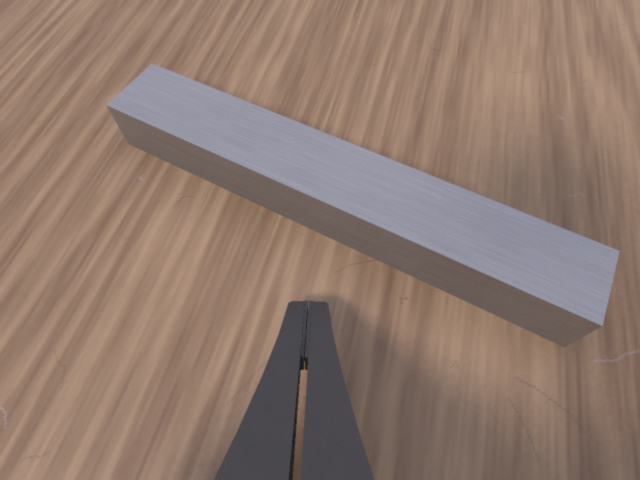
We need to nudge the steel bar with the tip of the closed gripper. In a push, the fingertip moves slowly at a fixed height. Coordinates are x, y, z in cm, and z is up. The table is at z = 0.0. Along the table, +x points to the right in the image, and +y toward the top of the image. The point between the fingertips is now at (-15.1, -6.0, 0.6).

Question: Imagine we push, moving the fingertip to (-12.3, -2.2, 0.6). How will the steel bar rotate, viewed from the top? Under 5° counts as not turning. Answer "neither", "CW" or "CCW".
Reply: CCW
